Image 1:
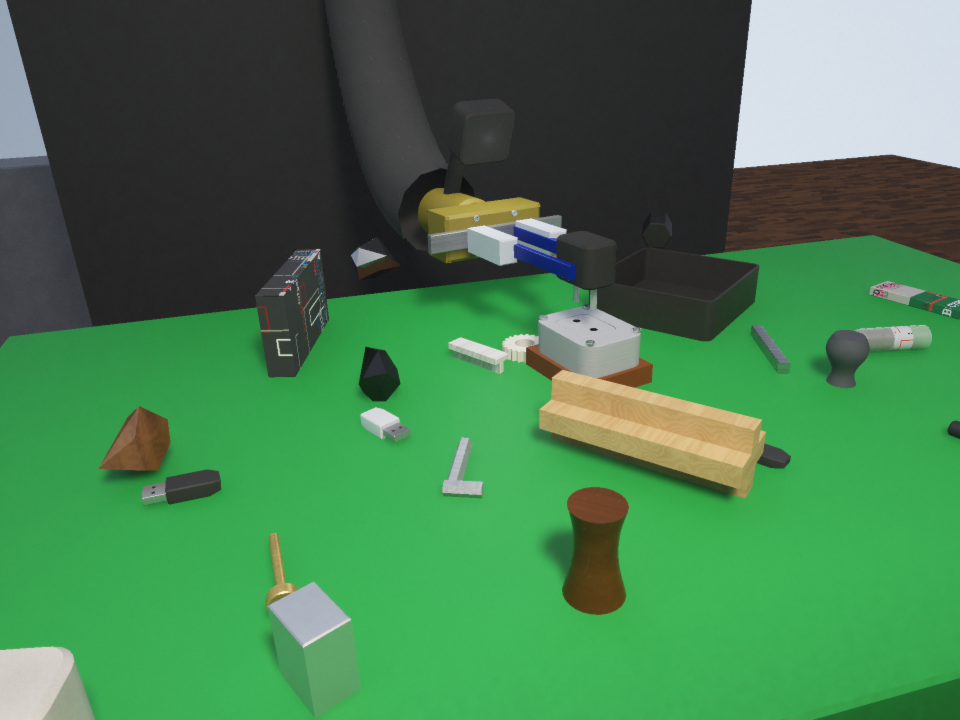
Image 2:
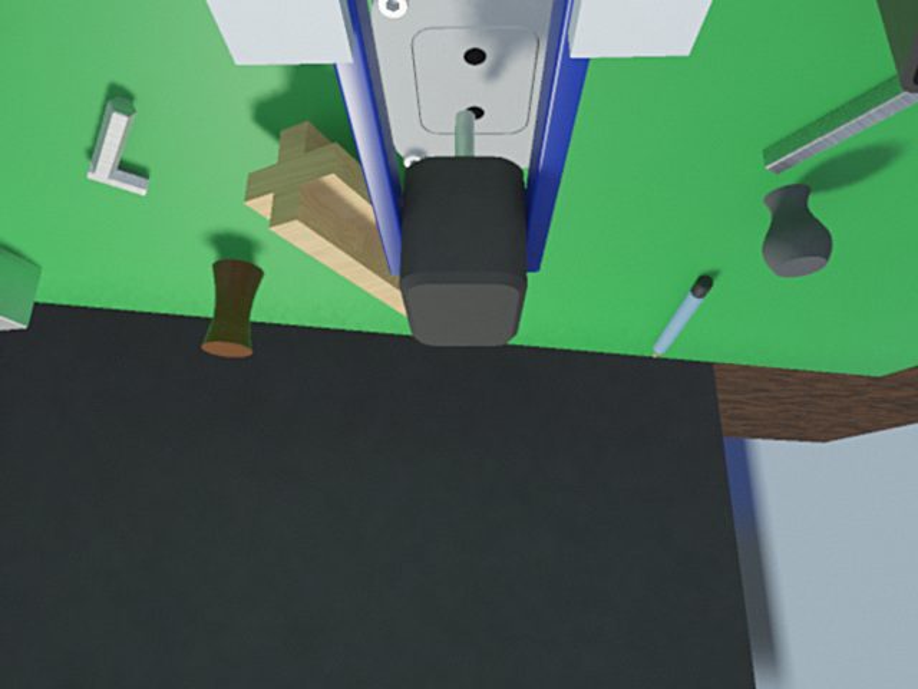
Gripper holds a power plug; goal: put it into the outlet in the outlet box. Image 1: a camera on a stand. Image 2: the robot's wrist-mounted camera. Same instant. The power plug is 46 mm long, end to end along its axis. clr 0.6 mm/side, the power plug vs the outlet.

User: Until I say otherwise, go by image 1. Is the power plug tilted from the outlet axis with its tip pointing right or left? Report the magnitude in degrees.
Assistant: 0°
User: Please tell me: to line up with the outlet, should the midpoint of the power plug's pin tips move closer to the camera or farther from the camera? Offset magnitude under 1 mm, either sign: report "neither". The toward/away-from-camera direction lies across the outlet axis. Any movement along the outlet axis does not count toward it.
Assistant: farther
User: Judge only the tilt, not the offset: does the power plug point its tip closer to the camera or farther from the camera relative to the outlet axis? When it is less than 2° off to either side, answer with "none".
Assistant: none
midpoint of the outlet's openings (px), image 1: (585, 325)
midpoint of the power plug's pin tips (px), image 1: (584, 305)
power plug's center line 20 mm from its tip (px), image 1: (585, 276)
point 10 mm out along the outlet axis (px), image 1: (585, 311)
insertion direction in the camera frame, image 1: [0.03, 0.91, 0.41]
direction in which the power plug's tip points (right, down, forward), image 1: [0.04, 0.91, 0.41]
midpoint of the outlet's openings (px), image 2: (474, 86)
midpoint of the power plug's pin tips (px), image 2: (465, 142)
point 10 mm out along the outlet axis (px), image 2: (474, 120)
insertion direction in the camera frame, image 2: [0.01, -0.95, 0.33]
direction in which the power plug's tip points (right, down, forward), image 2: [0.01, -0.94, 0.33]
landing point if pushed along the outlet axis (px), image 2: (465, 91)
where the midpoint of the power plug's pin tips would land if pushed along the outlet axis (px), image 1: (583, 326)
